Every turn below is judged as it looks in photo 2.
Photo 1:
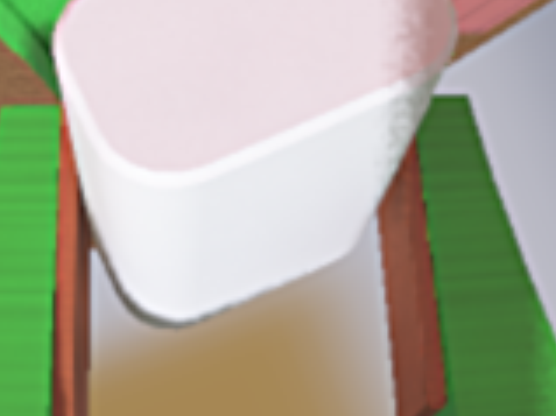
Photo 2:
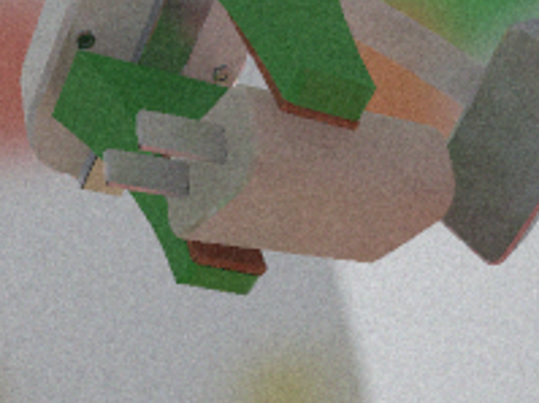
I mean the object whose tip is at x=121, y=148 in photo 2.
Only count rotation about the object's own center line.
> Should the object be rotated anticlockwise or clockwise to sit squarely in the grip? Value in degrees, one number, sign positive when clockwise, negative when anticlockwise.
-24
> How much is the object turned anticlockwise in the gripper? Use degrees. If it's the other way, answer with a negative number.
-24
